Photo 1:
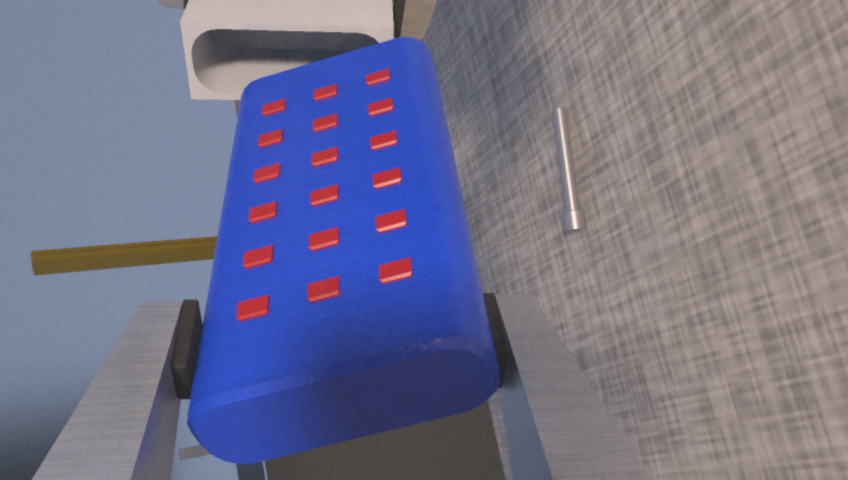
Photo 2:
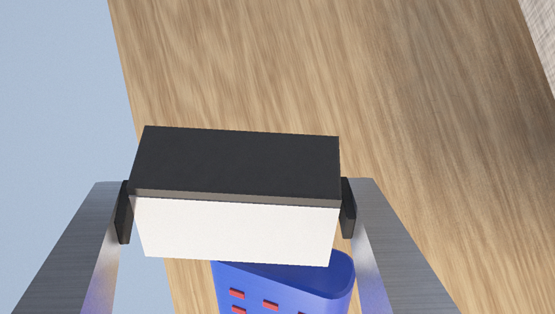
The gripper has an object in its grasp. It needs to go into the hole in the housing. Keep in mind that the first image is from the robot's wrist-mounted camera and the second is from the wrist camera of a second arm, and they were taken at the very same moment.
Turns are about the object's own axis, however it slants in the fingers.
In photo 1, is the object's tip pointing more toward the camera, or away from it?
away
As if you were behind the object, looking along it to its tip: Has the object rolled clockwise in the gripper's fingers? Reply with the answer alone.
no
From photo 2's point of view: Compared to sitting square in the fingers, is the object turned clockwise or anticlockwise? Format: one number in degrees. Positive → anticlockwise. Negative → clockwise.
-18
